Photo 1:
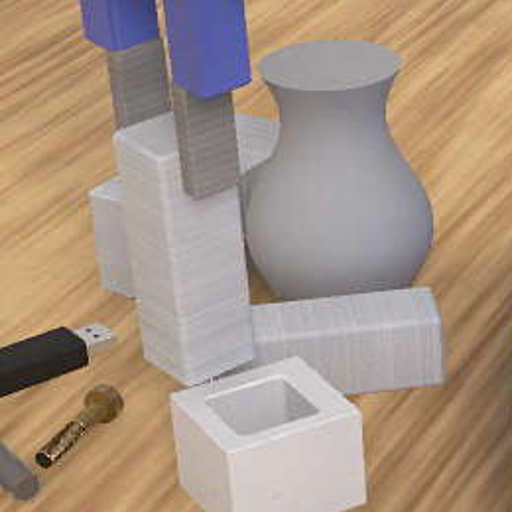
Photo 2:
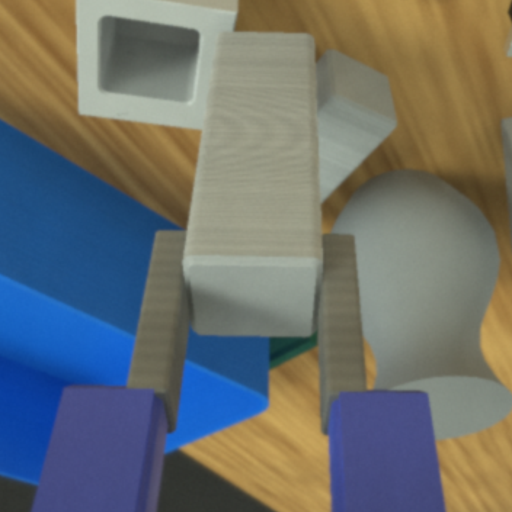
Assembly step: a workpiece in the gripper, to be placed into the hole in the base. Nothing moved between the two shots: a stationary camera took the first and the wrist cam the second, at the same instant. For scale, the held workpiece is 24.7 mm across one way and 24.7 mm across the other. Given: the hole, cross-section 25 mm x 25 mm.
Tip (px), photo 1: (200, 359)
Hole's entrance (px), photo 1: (262, 404)
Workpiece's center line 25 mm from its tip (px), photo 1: (191, 284)
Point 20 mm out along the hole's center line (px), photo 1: (256, 342)
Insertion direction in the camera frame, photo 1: [0.02, 0.86, 0.51]
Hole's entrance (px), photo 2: (149, 63)
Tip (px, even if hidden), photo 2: (265, 70)
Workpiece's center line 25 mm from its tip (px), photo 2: (262, 132)
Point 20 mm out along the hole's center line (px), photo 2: (139, 114)
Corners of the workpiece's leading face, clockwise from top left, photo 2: (221, 32), (309, 35), (305, 104), (224, 102)
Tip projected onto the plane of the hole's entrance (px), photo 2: (265, 64)
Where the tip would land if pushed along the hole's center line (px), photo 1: (201, 366)
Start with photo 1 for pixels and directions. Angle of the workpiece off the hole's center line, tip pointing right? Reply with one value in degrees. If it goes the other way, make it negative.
0.9
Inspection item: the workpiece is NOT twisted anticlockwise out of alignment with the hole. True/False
False
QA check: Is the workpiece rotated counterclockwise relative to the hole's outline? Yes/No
Yes
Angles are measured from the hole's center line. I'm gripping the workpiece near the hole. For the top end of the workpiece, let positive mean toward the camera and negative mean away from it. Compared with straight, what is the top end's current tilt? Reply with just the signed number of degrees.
2.8
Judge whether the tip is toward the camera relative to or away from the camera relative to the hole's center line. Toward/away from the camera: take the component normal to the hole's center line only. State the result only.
Away
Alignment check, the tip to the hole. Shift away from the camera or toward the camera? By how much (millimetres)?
25.9 mm toward
